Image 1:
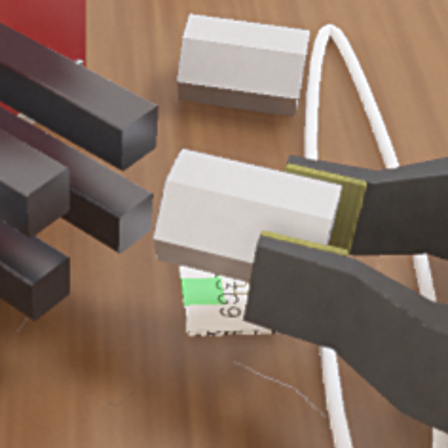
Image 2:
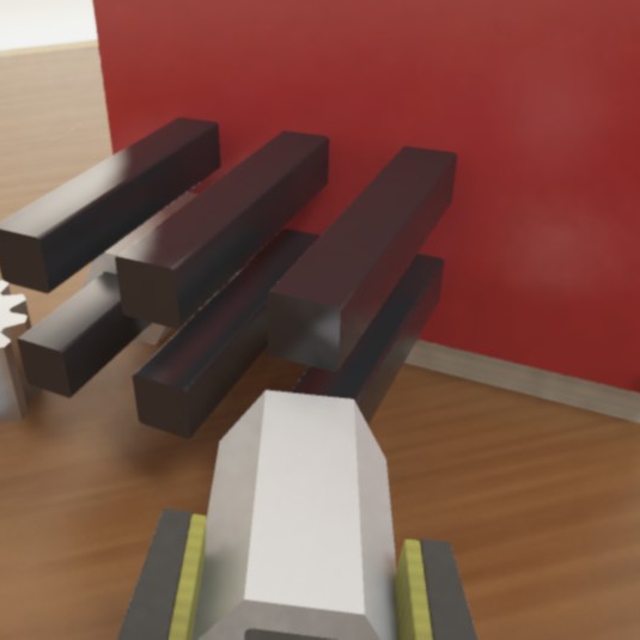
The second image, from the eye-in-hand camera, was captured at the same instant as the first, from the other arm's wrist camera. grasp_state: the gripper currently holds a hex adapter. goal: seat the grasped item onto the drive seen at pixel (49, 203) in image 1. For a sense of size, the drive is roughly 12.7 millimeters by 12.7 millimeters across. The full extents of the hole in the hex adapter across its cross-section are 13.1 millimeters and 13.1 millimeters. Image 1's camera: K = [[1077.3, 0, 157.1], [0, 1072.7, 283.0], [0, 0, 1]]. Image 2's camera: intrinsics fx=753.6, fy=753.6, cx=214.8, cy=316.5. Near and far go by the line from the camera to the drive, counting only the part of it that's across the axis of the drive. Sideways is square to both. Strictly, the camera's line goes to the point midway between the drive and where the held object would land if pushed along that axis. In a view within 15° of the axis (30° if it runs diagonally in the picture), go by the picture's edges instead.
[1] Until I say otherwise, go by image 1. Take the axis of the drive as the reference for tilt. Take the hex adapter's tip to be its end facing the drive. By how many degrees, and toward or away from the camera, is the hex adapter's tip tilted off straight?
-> 15 degrees, toward the camera.

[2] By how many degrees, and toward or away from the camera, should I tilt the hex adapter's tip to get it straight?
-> 15 degrees, away from the camera.

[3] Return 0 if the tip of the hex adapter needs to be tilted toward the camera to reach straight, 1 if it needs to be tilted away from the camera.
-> 1

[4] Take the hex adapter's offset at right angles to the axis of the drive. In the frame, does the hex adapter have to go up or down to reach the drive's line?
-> It has to go down in the frame.

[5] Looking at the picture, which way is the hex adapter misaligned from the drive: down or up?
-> Up

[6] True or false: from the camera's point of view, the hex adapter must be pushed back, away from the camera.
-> False

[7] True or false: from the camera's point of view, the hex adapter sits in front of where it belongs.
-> False

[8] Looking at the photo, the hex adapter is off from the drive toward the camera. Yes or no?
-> No

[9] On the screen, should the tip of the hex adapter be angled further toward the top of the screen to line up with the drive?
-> Yes

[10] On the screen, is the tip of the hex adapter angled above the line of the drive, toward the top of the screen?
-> No
